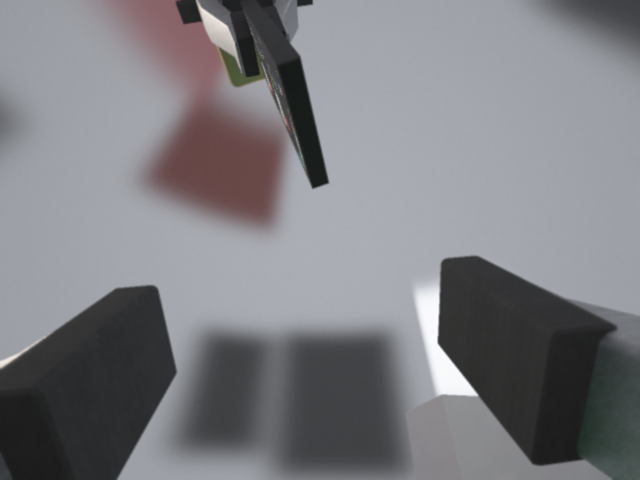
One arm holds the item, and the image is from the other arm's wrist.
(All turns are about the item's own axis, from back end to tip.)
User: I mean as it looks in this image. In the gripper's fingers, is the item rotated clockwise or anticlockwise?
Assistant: Anticlockwise
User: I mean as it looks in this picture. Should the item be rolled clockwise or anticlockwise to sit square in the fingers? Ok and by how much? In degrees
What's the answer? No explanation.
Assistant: 7 degrees clockwise
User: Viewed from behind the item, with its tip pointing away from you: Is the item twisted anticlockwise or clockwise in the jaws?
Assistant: Clockwise
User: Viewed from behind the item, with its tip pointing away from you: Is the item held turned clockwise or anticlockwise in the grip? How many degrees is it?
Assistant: 7 degrees clockwise
